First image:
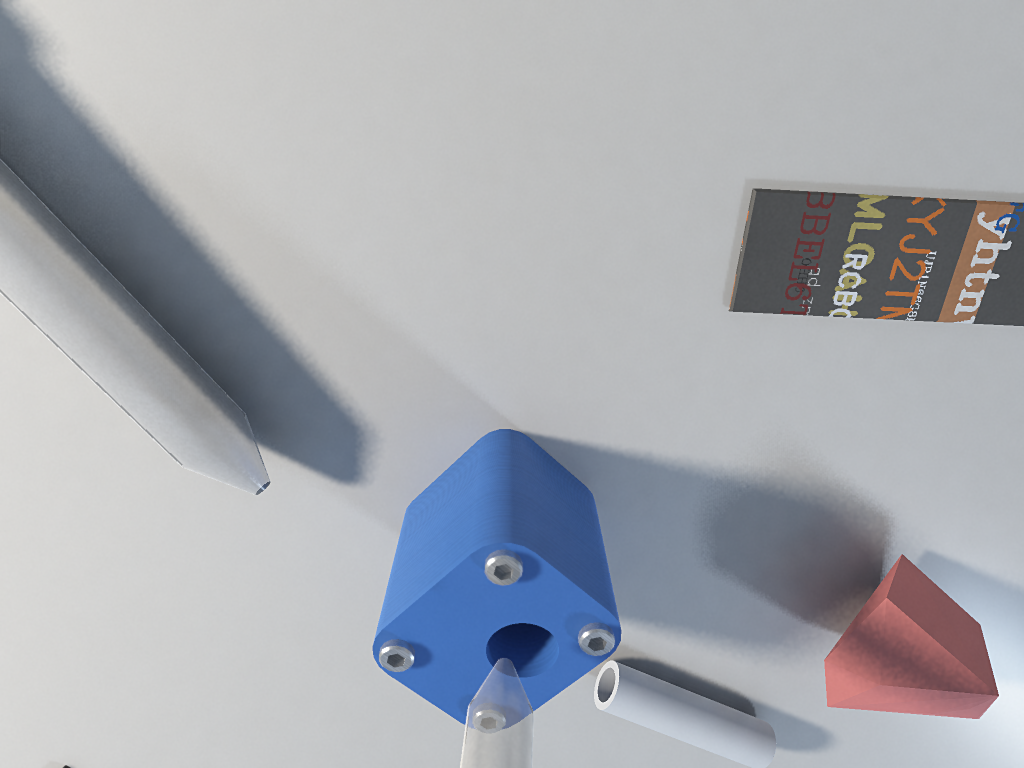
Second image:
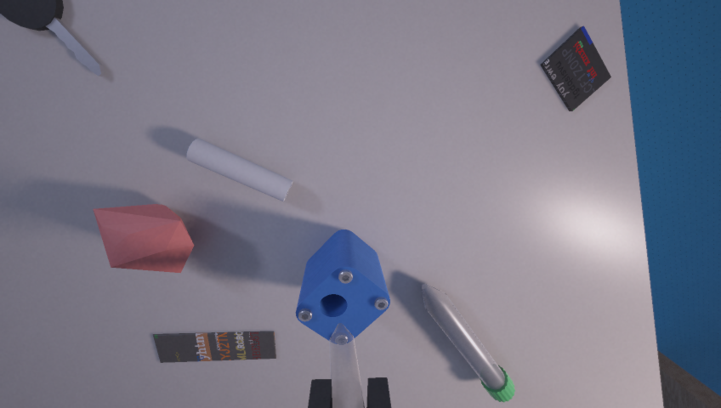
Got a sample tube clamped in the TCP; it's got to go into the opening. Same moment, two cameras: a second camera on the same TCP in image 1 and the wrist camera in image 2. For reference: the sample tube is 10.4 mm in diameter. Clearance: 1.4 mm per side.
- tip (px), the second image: (340, 325)
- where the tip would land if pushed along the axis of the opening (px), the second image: (340, 313)
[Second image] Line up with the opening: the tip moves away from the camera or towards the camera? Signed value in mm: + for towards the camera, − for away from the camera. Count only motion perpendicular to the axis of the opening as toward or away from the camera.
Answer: 4.7
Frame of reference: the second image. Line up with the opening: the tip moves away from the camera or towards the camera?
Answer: towards
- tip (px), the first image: (504, 663)
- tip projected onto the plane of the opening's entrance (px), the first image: (505, 630)
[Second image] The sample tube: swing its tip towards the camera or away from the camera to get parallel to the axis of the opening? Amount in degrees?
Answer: towards, 4°
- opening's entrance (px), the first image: (522, 650)
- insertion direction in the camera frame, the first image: [0.00, -0.41, 0.91]
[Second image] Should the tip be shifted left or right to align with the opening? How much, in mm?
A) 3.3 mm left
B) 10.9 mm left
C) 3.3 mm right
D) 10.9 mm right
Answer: A
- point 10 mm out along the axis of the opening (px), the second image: (332, 321)
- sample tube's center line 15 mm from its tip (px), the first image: (497, 747)
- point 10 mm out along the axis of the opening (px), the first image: (523, 697)
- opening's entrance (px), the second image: (333, 305)
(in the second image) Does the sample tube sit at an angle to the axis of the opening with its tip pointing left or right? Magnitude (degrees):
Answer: left, 3°
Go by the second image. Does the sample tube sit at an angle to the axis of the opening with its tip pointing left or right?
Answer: left
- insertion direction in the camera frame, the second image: [-0.08, -0.32, 0.94]
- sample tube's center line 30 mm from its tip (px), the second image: (346, 387)
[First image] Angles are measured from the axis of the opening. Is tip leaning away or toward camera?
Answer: toward
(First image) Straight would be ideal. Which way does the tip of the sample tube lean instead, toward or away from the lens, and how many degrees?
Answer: Toward the lens, 4°
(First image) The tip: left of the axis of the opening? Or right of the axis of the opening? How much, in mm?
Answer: left, 3.1 mm
